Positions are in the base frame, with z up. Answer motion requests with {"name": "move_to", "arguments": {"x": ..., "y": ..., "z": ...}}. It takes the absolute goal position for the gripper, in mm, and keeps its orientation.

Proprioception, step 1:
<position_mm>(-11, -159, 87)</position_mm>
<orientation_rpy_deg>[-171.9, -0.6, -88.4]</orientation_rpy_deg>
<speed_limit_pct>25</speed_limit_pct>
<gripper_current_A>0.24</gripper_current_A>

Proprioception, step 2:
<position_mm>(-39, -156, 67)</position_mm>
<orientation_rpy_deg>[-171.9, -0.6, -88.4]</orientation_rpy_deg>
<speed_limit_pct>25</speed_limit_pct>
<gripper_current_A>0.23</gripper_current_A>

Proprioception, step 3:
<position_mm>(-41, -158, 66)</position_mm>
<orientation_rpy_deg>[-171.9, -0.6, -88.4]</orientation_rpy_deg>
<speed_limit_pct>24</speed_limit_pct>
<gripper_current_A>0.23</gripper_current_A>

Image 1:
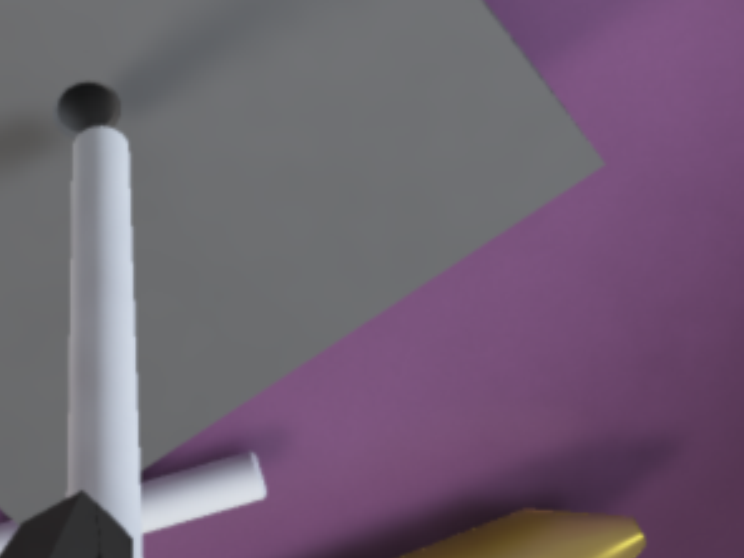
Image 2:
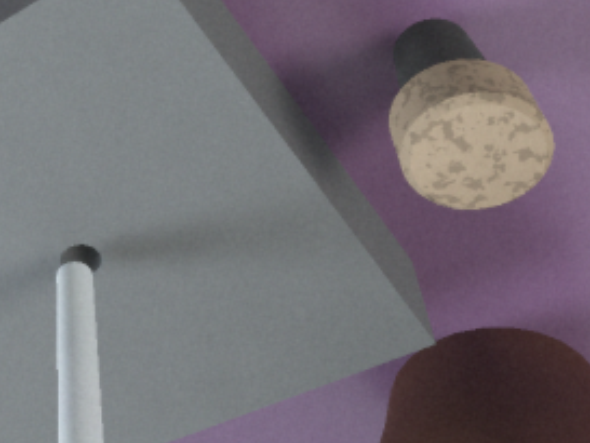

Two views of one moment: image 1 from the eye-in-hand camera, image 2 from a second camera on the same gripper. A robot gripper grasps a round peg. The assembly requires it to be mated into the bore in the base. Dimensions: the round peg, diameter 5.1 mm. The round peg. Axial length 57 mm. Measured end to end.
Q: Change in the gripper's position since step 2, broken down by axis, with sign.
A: (-2, -2, -1)
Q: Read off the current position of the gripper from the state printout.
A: (-41, -158, 66)
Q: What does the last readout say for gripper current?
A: 0.23 A
